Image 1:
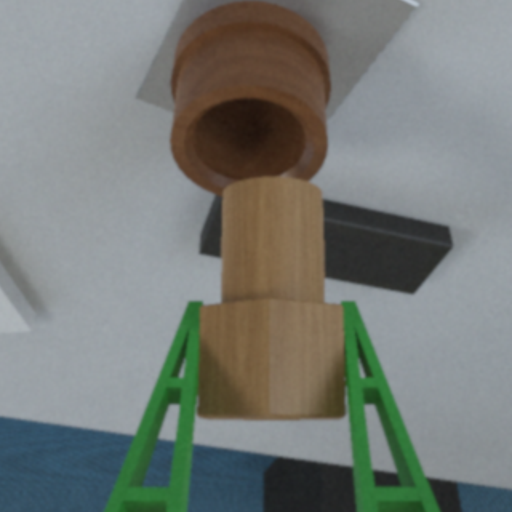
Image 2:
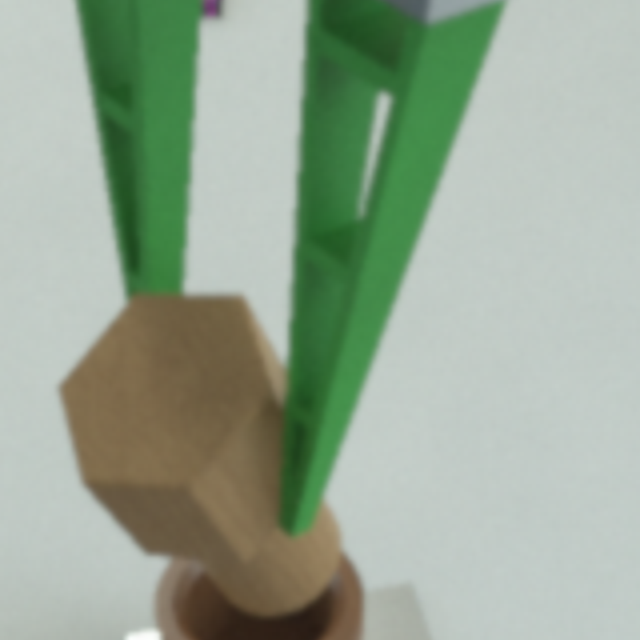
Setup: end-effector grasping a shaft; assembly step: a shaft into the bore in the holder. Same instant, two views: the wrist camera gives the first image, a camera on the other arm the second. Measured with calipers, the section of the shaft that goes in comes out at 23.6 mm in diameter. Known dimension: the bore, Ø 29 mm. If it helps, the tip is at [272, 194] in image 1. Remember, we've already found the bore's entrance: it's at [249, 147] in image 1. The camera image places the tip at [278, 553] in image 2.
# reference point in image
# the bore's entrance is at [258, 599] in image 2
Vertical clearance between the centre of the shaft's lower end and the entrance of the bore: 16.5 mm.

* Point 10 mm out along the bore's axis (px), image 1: [248, 176]
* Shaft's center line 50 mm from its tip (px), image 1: [272, 413]
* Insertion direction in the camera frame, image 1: [0.00, -0.75, 0.66]
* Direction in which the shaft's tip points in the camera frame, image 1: [0.00, -0.95, 0.31]
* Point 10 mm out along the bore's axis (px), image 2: [256, 561]
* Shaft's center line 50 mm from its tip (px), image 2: [163, 392]
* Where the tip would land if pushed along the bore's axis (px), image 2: [280, 616]
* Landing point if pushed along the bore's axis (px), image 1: [272, 146]
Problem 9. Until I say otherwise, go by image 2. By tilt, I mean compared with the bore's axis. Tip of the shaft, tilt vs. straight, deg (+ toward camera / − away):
-15°
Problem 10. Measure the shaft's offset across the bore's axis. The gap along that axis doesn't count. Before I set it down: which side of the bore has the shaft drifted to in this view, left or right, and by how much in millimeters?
Right, 4.0 millimeters
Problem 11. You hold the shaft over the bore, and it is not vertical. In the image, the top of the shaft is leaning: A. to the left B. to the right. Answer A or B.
A
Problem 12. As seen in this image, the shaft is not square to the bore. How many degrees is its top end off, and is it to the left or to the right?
18 degrees, to the left
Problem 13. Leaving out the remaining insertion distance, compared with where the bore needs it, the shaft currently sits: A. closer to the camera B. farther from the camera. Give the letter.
A
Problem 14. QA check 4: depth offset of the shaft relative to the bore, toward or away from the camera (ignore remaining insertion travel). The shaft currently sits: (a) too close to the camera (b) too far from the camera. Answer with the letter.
a
